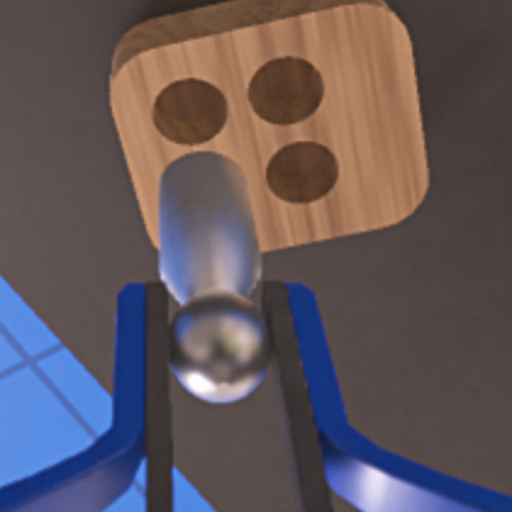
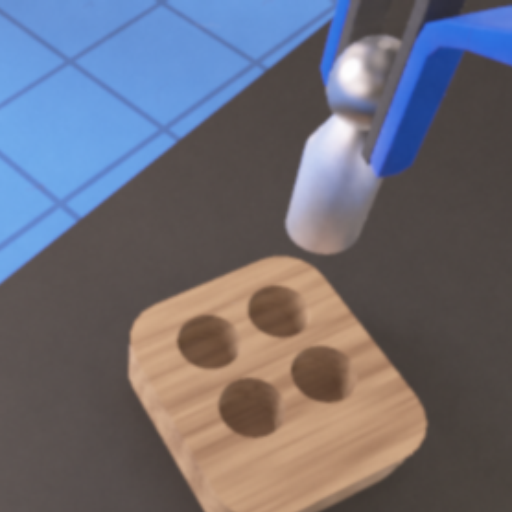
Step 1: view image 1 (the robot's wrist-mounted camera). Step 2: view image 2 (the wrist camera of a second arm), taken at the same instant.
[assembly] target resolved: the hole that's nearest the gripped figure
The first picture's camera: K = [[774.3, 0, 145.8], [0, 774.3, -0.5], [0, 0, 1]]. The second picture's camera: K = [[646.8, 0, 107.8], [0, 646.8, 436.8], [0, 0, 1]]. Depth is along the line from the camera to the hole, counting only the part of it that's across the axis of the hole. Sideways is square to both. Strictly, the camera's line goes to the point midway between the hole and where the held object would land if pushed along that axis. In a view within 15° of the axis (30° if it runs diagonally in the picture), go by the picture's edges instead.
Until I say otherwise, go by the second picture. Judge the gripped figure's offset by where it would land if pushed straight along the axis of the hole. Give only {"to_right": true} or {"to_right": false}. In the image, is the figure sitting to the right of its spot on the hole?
{"to_right": true}
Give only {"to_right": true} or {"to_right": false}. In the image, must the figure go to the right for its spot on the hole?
{"to_right": false}
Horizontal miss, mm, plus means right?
1.5 mm
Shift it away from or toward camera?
Toward
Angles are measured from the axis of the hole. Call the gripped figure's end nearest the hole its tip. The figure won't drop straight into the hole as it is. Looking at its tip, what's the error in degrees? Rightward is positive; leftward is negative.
+3°
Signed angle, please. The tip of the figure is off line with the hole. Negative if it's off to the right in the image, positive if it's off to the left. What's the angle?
-3°
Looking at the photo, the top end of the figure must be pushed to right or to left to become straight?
right
